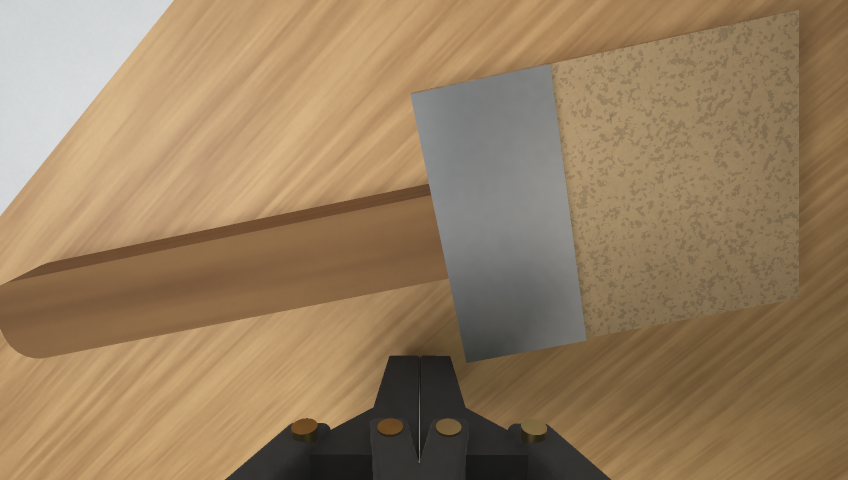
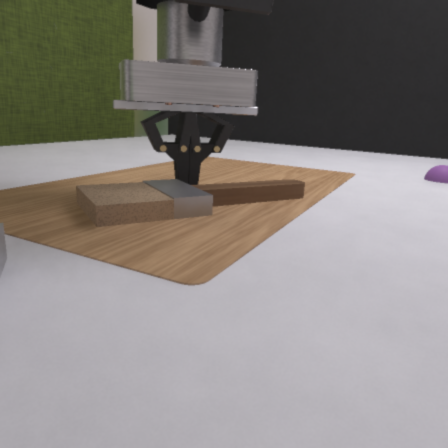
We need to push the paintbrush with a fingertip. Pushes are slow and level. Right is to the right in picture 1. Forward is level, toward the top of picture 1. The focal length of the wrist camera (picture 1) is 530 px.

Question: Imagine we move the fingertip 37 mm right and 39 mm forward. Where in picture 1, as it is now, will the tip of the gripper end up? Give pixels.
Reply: [592, 225]

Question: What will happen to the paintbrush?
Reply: It slides, and turns counterclockwise by about 25° (seen from above).

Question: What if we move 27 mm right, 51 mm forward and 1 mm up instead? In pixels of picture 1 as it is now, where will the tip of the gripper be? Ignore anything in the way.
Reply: [549, 169]

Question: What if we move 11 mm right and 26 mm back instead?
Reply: [462, 475]

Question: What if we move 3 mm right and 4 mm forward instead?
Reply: [433, 370]
